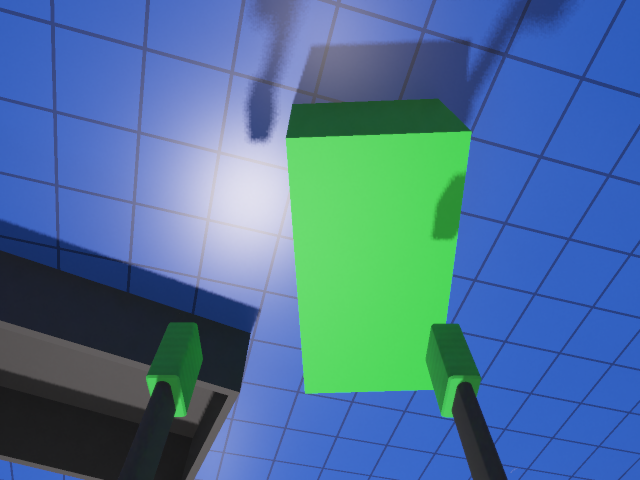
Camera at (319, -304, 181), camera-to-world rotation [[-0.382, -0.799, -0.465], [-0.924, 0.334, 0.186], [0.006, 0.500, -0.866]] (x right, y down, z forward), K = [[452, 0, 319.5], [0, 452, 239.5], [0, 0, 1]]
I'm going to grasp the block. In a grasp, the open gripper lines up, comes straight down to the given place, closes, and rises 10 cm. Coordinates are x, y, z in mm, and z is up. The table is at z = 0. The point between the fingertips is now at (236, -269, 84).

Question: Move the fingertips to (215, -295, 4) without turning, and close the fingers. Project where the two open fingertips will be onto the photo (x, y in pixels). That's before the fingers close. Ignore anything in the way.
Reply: (314, 235) and (458, 236)

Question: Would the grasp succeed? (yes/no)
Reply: no
